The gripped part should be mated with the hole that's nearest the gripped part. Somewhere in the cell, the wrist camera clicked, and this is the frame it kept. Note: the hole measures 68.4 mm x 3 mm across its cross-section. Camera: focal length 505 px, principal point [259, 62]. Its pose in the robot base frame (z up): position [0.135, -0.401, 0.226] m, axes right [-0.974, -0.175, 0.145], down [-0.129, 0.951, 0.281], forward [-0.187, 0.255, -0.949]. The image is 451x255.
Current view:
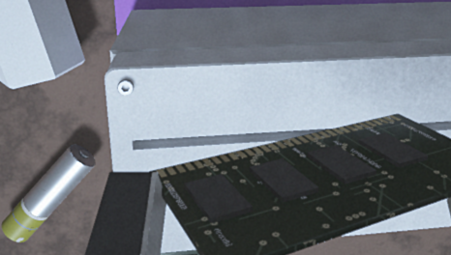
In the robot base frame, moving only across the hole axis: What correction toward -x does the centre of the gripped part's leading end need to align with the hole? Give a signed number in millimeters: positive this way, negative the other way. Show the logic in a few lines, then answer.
Move to the right ≈ -8.8 mm, along [-0.87, -0.49, 0.00]
Move away from the viewer ≈ 9.4 mm, along [-0.49, 0.87, 0.00]
x: -8.8 × -0.87 + 9.4 × -0.49 = 3.1 mm
So: -3.1
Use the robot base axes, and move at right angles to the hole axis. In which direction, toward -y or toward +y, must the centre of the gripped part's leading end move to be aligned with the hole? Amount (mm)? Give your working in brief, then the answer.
Move to the right ≈ -8.8 mm, along [-0.87, -0.49, 0.00]
Move away from the viewer ≈ 9.4 mm, along [-0.49, 0.87, 0.00]
y: -8.8 × -0.49 + 9.4 × 0.87 = 12.5 mm
So: +y, 12.5 mm
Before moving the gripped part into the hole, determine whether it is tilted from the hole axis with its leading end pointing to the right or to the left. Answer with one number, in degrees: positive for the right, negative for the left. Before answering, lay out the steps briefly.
Leading end at [288, 141]
30 mm back along its center line: [372, 202]
If it were straight, that would be at [322, 212]
The difference has a component of 52.2 px to the right
At about 5.48 px/mm, that's 52.2 / 5.48 = 9.5 mm
Its tail end leans asin(9.5 / 30) = 18° that way, so its leading end points to the left
So: -18
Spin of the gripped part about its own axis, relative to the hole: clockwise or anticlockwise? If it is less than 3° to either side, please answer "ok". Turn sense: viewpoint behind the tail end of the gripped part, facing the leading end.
ok
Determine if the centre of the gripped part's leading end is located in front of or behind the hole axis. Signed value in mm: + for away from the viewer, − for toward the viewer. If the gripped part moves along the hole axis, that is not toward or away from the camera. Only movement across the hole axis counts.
-9.4
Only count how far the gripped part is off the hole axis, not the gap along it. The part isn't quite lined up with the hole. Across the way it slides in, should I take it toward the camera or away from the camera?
away
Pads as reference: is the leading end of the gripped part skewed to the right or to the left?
left
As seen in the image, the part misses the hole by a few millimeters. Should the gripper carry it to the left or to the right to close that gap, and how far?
To the left, 8.8 mm
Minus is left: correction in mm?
-8.8 mm
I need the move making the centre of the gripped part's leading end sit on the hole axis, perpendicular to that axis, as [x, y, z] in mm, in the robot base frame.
[3.0, 12.5, 0.0]
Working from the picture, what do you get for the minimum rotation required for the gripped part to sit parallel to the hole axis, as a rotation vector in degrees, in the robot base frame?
[-4, 19, 0]
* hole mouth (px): [251, 137]
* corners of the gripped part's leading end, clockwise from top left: [154, 169], [393, 113], [393, 119], [155, 176]
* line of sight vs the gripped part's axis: 39°
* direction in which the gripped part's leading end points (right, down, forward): [-0.47, -0.25, 0.85]
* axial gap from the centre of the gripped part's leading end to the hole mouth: 28.2 mm
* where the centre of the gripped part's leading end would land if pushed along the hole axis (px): [269, 99]
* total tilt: 20°
